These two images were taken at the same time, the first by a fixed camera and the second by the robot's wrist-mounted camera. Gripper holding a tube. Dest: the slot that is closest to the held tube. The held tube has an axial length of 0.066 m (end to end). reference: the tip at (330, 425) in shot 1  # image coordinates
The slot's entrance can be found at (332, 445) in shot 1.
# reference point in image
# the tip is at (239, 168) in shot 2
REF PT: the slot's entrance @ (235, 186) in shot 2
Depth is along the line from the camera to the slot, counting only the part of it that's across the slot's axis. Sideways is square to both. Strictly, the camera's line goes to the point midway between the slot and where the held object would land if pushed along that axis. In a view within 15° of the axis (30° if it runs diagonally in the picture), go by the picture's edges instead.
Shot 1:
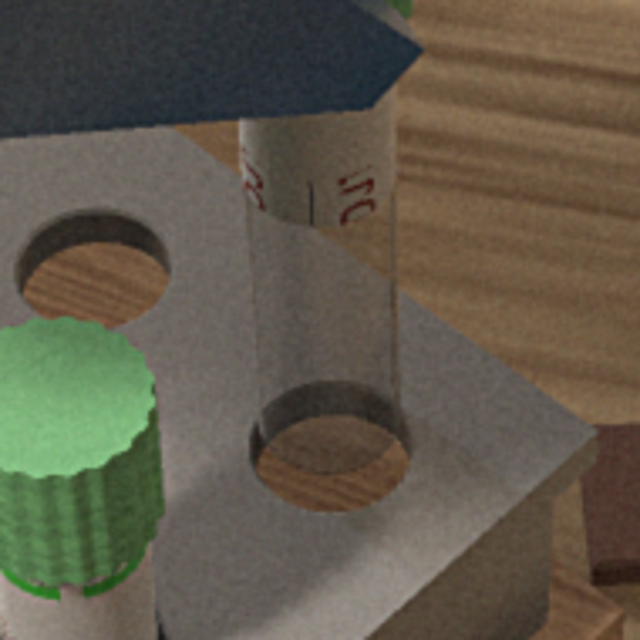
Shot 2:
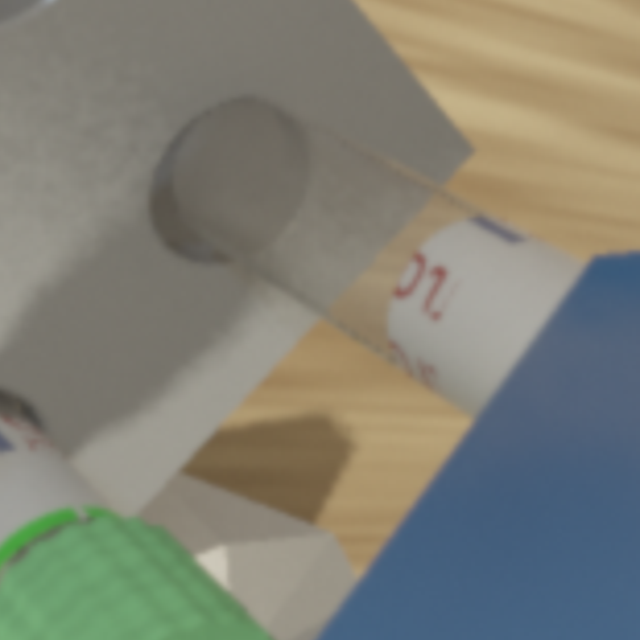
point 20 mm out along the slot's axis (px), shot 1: (329, 306)
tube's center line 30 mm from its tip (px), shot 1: (320, 192)
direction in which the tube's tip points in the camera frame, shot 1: [0.00, 0.69, 0.72]
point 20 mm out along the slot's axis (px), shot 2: (367, 282)
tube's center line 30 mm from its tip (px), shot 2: (447, 292)
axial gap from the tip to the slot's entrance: 0.6 mm
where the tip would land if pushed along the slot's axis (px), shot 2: (235, 165)
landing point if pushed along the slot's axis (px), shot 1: (330, 429)
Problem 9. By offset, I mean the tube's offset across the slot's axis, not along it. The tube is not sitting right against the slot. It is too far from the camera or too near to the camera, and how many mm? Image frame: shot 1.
Too far from the camera, by 1.9 mm.
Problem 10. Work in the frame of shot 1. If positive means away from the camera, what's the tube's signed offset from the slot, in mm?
+1.9 mm
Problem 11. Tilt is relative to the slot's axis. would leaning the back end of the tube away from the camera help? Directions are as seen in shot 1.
no
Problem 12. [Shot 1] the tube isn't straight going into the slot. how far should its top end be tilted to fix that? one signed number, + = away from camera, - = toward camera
-4°
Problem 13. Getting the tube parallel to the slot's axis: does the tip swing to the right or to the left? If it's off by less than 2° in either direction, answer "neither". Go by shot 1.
neither
